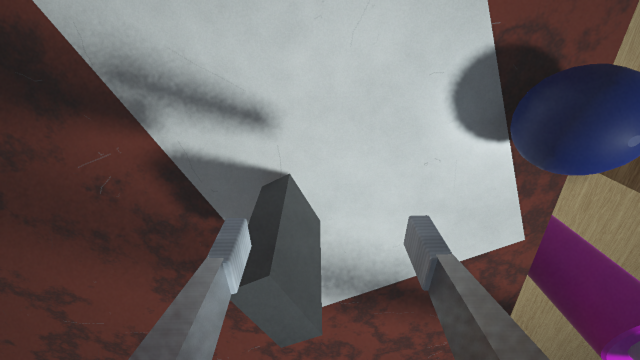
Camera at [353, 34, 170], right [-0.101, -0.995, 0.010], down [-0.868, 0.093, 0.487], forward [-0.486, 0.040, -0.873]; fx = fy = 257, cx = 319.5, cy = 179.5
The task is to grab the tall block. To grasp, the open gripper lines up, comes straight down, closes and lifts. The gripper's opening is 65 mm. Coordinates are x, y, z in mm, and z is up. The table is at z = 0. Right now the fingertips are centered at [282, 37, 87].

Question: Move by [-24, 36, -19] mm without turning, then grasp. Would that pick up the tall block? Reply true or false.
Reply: true

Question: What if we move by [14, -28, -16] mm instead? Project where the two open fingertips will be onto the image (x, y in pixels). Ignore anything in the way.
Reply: [312, 178] and [459, 175]

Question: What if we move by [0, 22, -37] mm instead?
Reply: [224, 191] and [343, 189]

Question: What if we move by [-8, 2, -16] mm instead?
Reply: [256, 224] and [389, 222]

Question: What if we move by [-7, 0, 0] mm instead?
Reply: [253, 245] and [404, 242]
